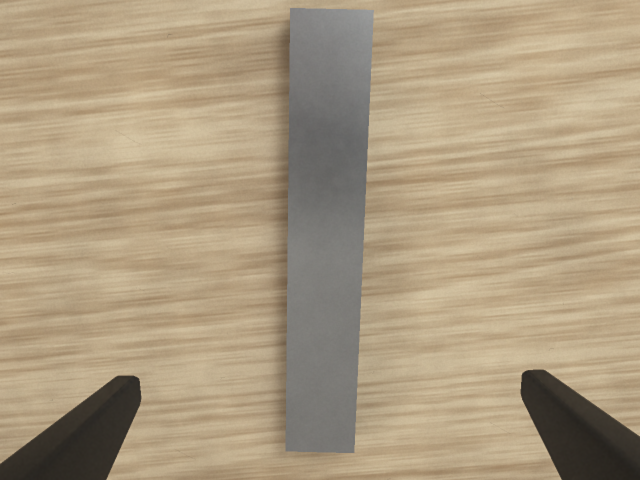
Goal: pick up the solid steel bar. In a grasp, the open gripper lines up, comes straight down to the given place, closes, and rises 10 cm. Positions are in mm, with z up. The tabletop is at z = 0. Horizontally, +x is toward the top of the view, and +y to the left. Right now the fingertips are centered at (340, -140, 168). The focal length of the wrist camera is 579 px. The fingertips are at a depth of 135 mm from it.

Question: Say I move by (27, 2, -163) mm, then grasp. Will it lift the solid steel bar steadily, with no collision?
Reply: No
